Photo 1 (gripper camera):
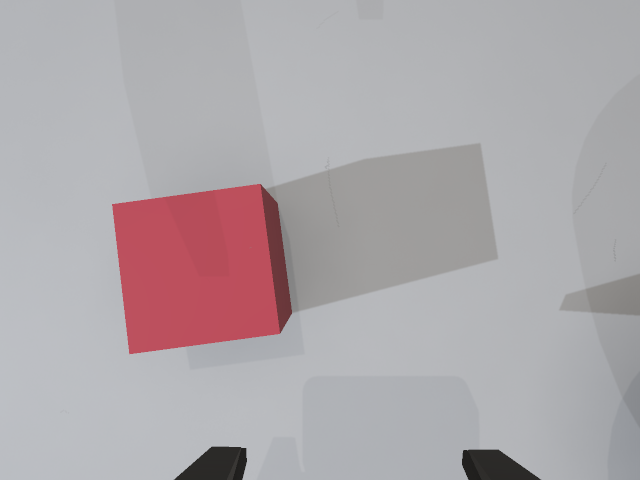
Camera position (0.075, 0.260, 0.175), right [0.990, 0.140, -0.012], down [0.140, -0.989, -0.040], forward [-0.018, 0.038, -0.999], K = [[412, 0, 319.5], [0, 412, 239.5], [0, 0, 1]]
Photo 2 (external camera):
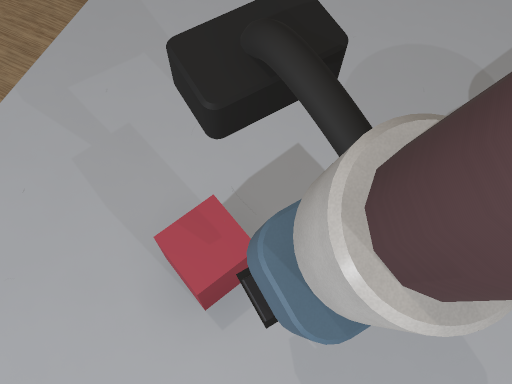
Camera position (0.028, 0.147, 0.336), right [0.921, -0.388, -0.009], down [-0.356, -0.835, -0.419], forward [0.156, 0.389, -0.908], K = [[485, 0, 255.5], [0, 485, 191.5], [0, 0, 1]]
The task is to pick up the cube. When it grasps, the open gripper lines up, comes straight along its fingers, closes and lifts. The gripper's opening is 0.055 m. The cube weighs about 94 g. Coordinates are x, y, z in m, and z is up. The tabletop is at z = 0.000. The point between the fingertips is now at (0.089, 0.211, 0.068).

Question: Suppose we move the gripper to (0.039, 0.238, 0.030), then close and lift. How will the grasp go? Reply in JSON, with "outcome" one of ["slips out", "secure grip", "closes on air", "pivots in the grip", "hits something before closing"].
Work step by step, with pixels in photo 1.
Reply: Open fingertips: (137, 303) and (293, 304)
Their height above the table: 0.030 m
Way in: clear.
The fingers overlap it by 0.018 m from their tips.
Width at the pads: 0.048 m
Once gripped, the pads press on it about 10° from head-on.
Weight: about 94 g
Center of mass: (215, 266)
The pads can hold that.
Answer: {"outcome": "secure grip"}

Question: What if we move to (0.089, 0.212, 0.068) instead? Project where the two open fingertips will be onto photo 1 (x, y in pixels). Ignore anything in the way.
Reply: (247, 450) and (462, 453)

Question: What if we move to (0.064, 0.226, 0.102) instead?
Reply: (82, 438) and (397, 441)

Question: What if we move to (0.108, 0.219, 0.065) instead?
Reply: (322, 428) and (533, 430)

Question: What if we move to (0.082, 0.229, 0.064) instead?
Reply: (234, 374) and (440, 375)

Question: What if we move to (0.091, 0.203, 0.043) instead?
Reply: (262, 440) and (437, 442)

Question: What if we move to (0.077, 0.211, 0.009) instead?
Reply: (243, 379) and (381, 380)

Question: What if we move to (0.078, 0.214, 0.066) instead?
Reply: (206, 433) and (417, 435)
